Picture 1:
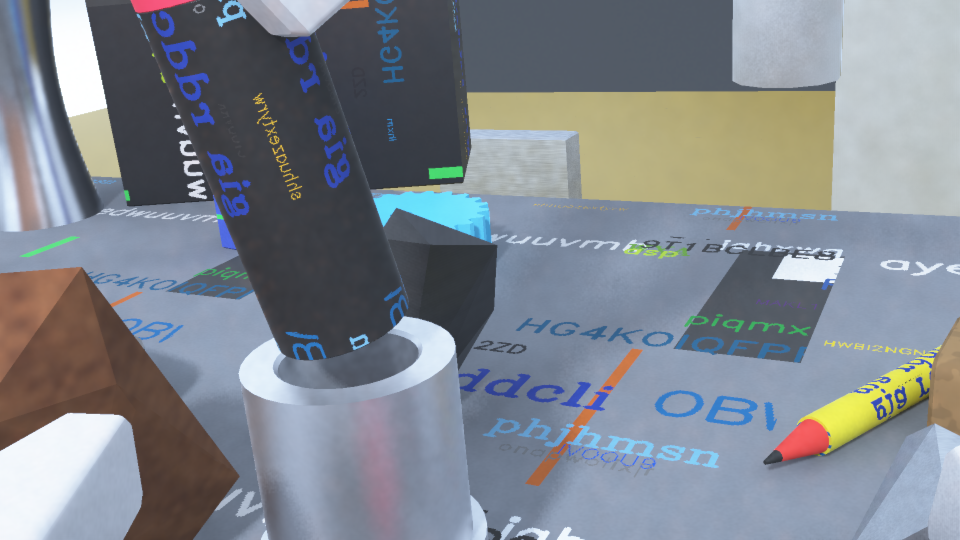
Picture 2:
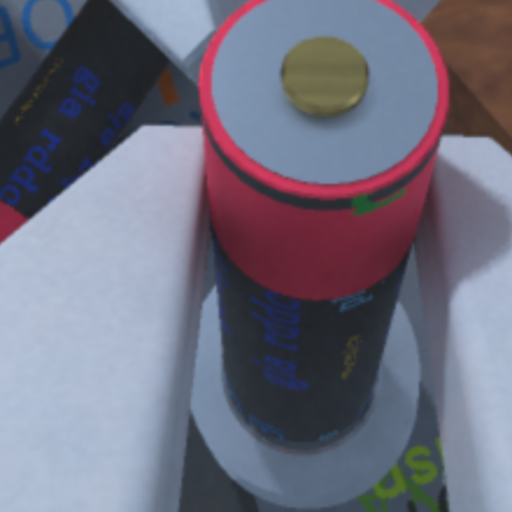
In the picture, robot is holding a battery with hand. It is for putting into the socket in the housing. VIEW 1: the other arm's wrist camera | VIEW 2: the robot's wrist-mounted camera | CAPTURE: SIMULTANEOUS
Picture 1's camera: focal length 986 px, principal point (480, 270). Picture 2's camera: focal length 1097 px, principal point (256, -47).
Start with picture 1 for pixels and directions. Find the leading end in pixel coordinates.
(344, 323)
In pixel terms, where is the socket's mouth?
(348, 355)
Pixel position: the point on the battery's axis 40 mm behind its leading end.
(231, 32)
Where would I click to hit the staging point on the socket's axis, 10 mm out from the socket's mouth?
(338, 286)
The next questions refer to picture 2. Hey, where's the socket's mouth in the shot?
(301, 365)
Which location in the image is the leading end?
(299, 362)
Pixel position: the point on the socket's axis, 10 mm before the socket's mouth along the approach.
(300, 358)
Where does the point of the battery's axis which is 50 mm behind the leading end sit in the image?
(316, 173)
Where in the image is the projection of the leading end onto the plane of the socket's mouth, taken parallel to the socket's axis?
(300, 365)
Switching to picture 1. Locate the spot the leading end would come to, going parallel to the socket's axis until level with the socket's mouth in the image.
(348, 355)
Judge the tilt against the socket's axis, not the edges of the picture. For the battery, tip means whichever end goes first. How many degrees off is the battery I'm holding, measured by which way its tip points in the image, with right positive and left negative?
12°
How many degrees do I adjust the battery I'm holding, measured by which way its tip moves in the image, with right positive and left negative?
-12°
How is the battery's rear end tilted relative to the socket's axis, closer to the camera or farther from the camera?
closer
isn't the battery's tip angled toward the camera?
no
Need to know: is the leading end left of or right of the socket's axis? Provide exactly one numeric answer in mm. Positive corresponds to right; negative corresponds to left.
0.1
